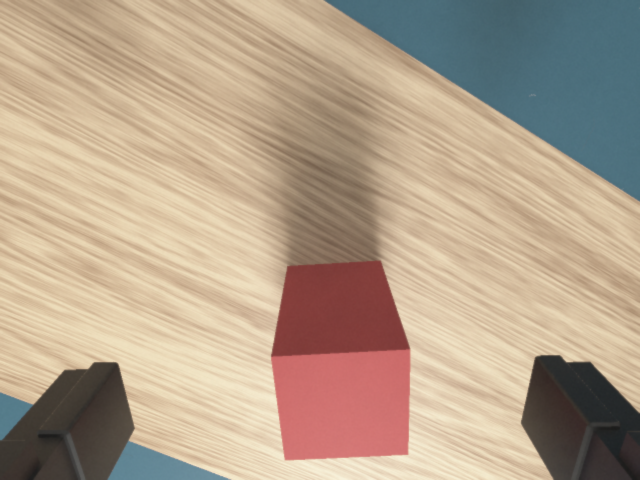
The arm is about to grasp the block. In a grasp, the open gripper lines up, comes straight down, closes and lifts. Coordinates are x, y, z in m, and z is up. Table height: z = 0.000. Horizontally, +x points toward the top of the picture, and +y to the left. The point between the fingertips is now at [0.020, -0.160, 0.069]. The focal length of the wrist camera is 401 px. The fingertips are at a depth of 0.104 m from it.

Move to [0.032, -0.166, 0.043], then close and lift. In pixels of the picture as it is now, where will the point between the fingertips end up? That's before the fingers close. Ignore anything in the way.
[345, 304]

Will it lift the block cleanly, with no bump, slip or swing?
Yes
